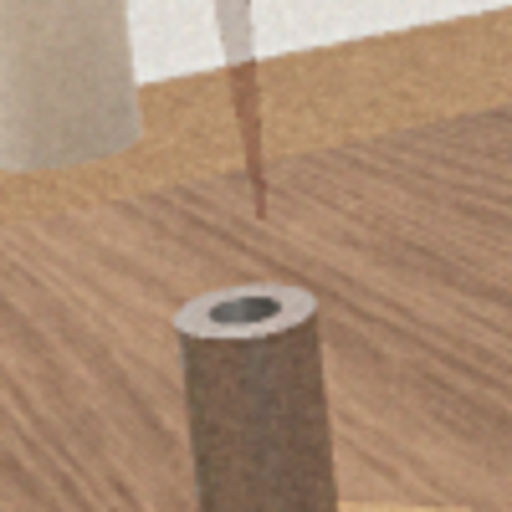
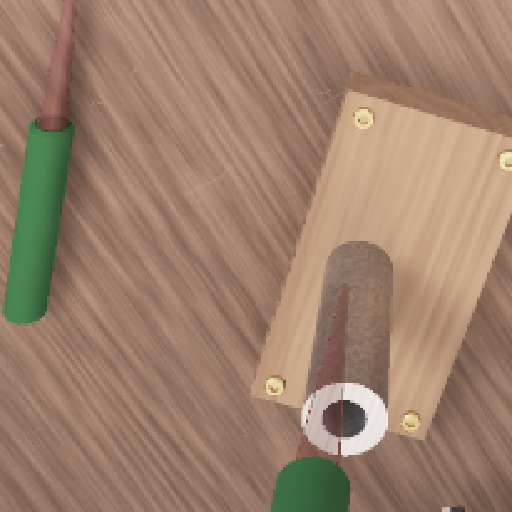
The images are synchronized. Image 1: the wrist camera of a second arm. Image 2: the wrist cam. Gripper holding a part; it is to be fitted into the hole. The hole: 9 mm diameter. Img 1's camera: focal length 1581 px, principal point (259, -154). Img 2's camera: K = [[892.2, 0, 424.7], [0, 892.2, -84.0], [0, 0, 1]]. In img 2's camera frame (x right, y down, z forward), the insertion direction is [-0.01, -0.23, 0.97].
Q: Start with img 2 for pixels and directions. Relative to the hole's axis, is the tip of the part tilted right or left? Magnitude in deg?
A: right, 2 degrees

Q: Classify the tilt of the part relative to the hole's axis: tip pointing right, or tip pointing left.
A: right

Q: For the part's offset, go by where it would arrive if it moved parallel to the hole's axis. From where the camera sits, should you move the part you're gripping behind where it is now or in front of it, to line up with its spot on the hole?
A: Behind

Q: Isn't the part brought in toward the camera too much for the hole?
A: Yes

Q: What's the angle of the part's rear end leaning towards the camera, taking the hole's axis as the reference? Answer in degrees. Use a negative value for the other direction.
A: +1

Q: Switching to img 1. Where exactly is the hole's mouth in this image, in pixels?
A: (245, 310)

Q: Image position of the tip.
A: (262, 219)

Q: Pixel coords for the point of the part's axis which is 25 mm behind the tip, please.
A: (237, 43)

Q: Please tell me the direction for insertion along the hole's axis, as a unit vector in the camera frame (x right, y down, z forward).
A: [0.11, 0.99, 0.07]

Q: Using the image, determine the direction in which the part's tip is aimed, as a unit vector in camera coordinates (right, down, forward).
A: [0.14, 0.99, 0.05]

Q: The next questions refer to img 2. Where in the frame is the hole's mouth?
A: (344, 419)

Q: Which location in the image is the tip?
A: (346, 286)

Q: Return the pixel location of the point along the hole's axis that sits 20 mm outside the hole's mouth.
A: (336, 507)

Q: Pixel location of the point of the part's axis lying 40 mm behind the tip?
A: (318, 456)

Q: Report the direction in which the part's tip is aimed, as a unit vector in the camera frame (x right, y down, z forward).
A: [0.01, -0.21, 0.98]

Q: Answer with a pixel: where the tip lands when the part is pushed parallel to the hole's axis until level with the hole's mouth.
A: (346, 282)

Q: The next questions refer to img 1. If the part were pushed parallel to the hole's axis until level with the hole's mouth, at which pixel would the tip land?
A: (263, 228)
